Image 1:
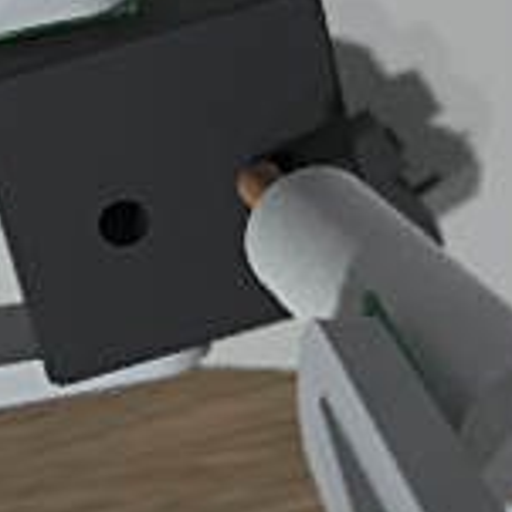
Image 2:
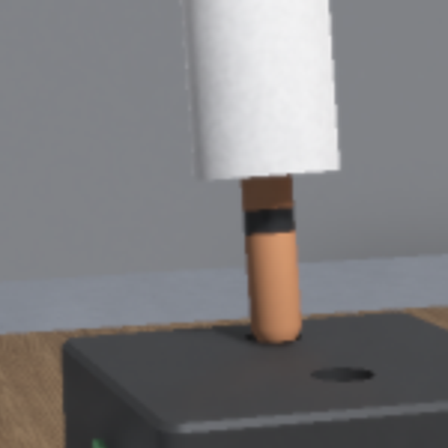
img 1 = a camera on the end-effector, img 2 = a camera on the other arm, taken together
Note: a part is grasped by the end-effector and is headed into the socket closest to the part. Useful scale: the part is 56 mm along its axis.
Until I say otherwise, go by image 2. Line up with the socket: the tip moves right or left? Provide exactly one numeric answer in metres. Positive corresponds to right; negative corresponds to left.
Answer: -0.0003
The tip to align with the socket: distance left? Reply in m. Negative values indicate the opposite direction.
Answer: 0.0003
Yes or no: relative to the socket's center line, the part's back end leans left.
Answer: Yes
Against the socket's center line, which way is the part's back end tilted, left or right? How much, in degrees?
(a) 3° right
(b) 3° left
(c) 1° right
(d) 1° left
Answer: b
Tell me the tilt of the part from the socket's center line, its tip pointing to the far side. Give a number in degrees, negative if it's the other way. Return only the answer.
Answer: -6
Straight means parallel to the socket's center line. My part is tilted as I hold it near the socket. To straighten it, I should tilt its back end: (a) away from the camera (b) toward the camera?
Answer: b
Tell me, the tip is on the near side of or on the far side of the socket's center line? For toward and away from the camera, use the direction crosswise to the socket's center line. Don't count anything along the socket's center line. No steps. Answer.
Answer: Near side
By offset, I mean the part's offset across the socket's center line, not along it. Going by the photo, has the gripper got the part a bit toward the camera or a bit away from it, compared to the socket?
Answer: A bit toward the camera, 2.8 mm.
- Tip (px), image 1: (255, 179)
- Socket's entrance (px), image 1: (283, 175)
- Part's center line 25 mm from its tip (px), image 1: (359, 277)
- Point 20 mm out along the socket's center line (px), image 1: (342, 261)
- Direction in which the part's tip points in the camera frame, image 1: [-0.23, -0.31, 0.92]
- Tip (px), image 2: (277, 339)
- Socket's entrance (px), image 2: (273, 337)
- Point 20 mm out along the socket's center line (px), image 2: (269, 112)
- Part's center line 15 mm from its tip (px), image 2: (265, 168)
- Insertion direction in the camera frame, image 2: [0.06, 0.98, 0.17]
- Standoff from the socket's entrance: 0.0003 m
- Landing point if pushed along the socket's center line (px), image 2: (277, 343)
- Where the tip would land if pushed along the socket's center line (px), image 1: (254, 178)
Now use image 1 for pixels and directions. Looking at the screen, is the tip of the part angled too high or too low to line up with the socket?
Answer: Too low
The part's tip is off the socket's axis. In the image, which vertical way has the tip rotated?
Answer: Down
